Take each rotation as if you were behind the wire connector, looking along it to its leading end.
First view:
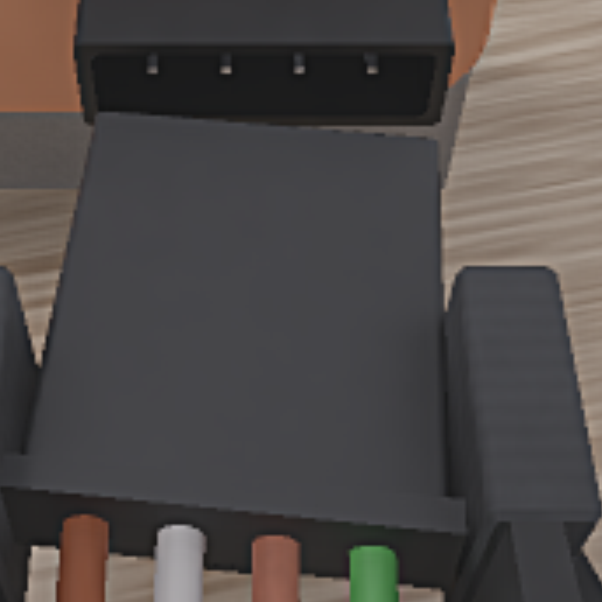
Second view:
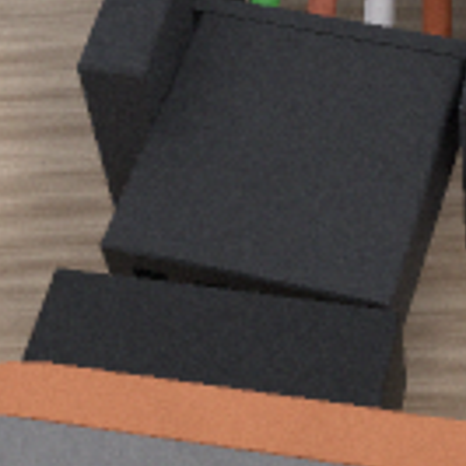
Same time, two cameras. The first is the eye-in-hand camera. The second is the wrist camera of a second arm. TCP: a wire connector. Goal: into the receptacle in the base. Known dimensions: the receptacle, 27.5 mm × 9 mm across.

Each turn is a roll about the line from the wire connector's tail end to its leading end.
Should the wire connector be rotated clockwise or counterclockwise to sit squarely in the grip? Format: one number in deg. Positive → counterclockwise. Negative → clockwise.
0
